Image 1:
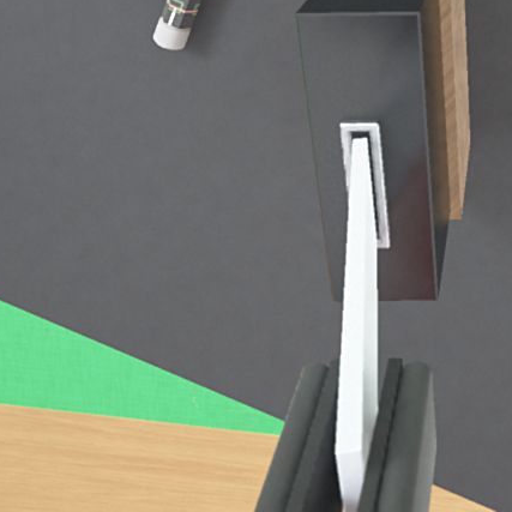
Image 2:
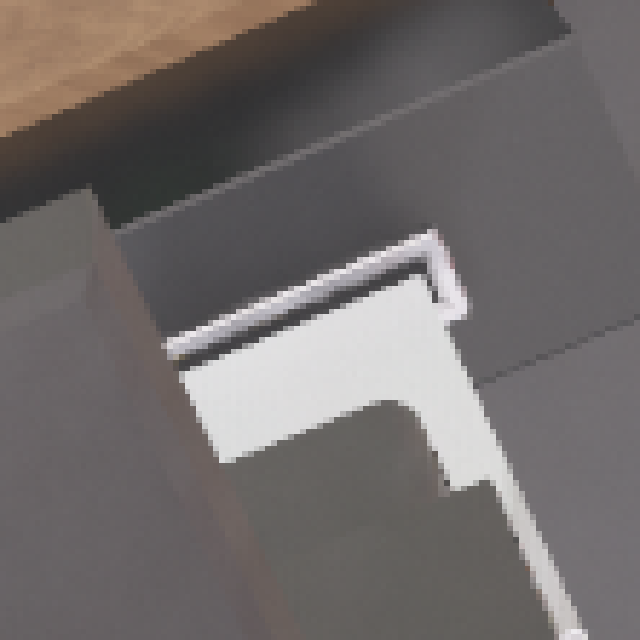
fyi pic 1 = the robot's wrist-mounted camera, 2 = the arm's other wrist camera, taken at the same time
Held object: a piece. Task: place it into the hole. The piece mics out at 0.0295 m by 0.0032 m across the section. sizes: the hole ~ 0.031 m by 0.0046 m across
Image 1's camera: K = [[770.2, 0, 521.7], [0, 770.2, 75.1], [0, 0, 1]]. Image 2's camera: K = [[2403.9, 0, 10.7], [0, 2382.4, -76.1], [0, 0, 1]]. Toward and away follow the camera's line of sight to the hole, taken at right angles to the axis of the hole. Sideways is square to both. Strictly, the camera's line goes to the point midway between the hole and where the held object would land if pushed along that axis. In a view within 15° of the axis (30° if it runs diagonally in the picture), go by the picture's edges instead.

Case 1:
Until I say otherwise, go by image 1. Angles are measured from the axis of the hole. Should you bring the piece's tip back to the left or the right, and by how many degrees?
The right, 9°
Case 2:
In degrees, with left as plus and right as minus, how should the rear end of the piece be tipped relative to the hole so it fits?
+9°
